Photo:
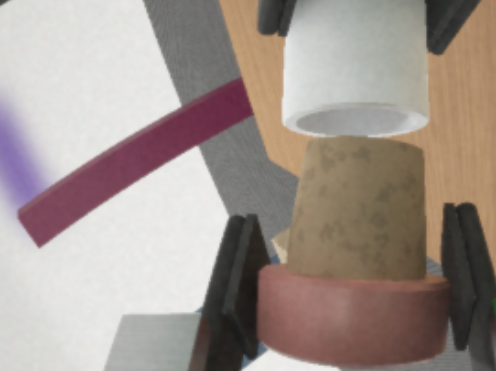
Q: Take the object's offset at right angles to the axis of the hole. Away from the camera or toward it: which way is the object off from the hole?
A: toward

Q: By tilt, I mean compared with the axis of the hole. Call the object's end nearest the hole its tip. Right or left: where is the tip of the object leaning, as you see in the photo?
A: right

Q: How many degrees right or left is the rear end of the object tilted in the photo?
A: 5° left.

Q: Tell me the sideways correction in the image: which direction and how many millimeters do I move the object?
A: Left, 2 mm

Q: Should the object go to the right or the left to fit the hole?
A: It should go to the left.
